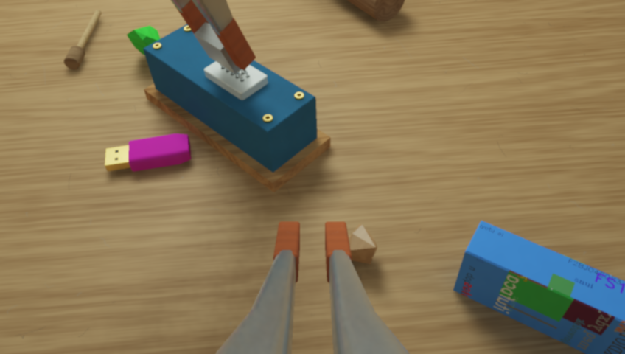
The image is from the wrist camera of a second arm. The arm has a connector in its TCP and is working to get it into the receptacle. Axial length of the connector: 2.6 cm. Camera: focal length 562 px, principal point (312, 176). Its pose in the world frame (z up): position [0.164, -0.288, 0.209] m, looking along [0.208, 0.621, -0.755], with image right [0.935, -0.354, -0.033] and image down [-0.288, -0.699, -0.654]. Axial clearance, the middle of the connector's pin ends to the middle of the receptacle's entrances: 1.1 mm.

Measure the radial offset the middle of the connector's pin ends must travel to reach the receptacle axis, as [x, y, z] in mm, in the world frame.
[0.0, 0.0, 0.0]
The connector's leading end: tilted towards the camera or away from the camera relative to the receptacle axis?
away
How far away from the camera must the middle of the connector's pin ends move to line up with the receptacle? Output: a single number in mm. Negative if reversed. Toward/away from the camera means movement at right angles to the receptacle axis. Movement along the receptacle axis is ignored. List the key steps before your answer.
Leading end at (234, 70), receptacle at (235, 72)
Gap along the axis ≈ 1.1 mm
Pushed straight in, it lands at (235, 72)
Its miss has a component of 0.0 px towards the camera
Scale that way ≈ 1.3 px/mm
Offset = 0.0 / 1.3 = 0.0 mm
=> 0.0
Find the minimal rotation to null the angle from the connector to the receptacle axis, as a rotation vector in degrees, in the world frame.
[-9, 17, 0]
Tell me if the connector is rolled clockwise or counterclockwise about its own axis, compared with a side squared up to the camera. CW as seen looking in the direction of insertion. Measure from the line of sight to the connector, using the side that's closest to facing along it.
counterclockwise
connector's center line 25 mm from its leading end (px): (213, 37)
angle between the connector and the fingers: 0 degrees
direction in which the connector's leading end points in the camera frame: [0.25, 0.42, 0.87]
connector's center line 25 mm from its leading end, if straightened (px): (227, 25)
